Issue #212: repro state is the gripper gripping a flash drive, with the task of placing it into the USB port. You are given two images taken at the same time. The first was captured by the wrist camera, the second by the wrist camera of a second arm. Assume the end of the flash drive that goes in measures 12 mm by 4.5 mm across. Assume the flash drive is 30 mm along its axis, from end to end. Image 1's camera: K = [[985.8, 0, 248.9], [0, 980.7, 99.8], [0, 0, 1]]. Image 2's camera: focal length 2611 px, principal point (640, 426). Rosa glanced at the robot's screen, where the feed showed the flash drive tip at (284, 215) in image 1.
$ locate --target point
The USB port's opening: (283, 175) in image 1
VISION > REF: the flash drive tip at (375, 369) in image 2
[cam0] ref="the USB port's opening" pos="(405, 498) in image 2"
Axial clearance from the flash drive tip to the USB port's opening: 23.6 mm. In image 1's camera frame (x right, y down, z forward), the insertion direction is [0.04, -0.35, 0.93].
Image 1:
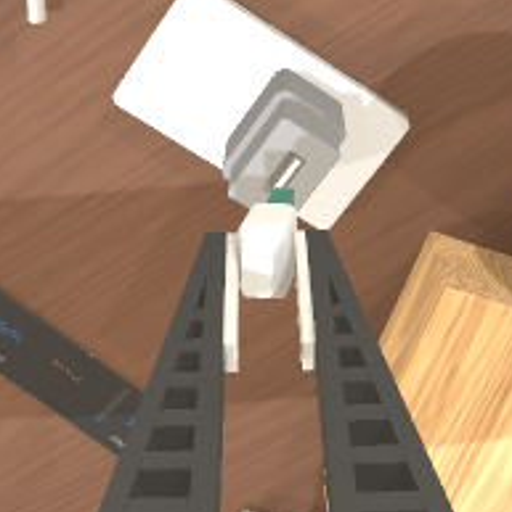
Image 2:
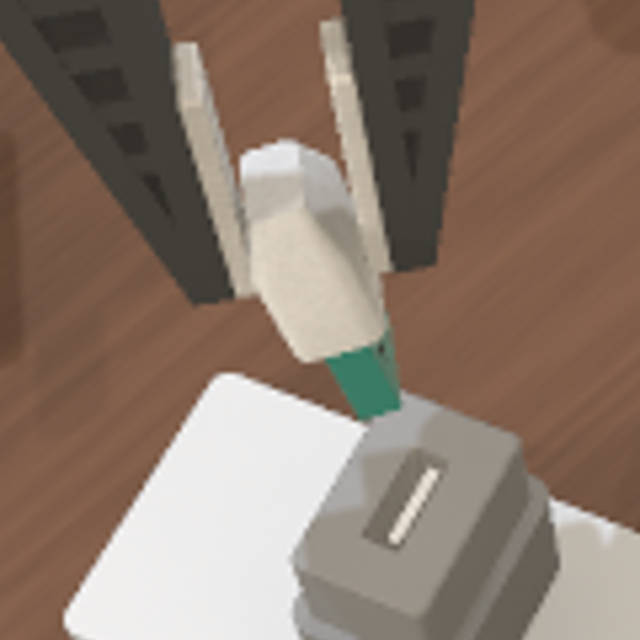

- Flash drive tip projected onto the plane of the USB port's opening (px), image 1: (284, 167)
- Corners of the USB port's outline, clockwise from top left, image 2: (412, 445), (451, 460), (398, 553), (359, 537)

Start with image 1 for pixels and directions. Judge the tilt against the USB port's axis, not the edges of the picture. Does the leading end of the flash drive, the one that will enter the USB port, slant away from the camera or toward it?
away

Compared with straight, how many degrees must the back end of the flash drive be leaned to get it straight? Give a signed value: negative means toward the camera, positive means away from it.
+6.1°
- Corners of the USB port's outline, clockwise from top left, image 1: (290, 149), (307, 160), (277, 200), (260, 189)
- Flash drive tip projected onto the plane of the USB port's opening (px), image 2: (406, 482)

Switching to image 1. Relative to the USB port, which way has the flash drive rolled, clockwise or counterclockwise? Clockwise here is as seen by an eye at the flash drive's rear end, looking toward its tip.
Counterclockwise

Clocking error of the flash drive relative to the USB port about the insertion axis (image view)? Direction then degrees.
CCW 35.9 deg

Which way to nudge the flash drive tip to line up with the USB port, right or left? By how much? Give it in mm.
0 mm
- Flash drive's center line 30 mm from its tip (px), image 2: (271, 181)
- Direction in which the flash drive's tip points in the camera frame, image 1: [0.20, -0.25, 0.95]
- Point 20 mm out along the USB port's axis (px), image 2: (379, 404)
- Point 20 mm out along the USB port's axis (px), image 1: (283, 215)

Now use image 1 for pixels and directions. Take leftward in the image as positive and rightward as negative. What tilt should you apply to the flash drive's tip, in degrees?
9.5°

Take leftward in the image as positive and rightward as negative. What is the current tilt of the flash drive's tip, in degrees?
-9.5°

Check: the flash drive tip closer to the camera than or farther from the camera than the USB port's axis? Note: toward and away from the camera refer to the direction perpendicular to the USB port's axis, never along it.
Closer

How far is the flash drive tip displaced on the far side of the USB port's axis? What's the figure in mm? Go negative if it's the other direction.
-2
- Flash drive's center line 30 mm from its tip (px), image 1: (256, 274)
